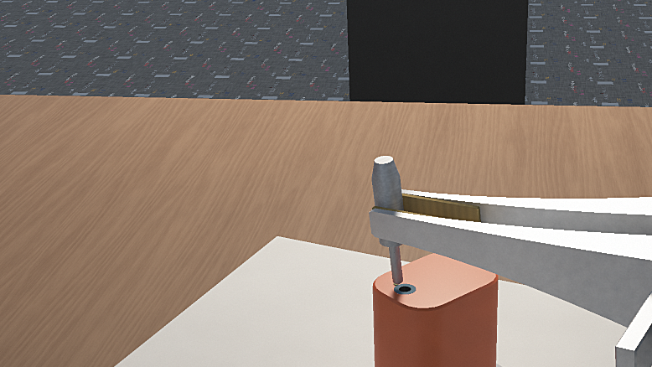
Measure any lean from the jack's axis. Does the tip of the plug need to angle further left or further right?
Further left
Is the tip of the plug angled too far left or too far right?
Too far right
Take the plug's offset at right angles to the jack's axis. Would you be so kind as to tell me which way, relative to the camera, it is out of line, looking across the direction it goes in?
Away from the camera
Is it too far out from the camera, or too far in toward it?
Too far out from the camera, 1.5 mm.
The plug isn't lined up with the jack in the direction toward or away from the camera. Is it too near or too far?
Too far
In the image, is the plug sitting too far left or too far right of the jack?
Left
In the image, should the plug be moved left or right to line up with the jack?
Right
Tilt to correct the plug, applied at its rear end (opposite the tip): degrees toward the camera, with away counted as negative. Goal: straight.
-3°
